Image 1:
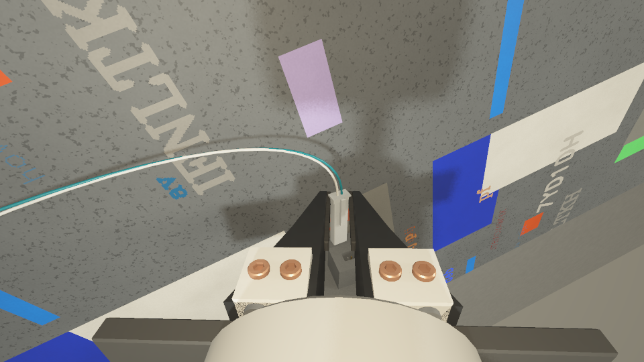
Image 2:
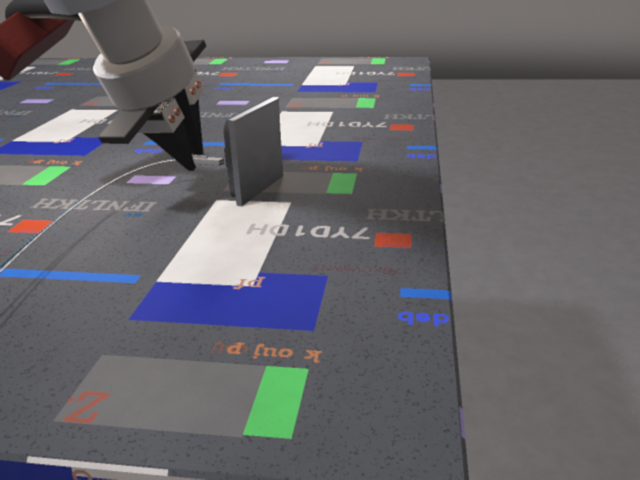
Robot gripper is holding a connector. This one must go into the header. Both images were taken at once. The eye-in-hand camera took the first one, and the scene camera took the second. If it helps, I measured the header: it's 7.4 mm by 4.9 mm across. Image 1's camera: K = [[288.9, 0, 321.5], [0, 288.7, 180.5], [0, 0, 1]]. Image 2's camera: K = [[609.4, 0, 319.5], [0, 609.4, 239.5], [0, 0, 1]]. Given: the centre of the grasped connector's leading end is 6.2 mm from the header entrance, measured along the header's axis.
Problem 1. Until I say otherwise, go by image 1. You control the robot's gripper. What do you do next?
Tilt the connector's back end 3° closer to the camera, pivoting on its tip. Roll it 6° clockwise, as seen from its back end. Move the connector 0.61 cm right and 0.34 cm closer to the camera. Then push it straight in.

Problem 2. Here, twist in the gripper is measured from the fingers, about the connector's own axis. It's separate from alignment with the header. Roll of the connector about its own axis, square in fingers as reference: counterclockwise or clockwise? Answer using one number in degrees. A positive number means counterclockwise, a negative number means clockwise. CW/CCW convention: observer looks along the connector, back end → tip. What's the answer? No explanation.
29
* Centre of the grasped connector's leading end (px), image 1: (338,240)
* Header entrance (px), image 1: (349,255)
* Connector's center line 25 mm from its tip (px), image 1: (339,200)
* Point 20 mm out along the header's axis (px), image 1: (352,227)
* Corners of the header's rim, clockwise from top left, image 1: (340,253), (354,249), (358,257), (344,261)
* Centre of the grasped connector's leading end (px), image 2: (221,162)
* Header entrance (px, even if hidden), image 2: (230,154)
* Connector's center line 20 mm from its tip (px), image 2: (199,160)
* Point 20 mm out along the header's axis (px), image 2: (208,151)
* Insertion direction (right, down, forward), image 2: [0.91, 0.16, -0.37]
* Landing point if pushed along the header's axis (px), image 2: (228,163)
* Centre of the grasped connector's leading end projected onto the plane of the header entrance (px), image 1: (337,248)

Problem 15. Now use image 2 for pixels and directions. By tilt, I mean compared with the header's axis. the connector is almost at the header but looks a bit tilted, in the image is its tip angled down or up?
its tip is angled up.

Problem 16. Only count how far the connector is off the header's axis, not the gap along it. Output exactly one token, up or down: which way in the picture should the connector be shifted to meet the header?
up

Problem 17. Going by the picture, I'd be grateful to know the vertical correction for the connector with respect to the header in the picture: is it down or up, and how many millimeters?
Up, 6.8 mm
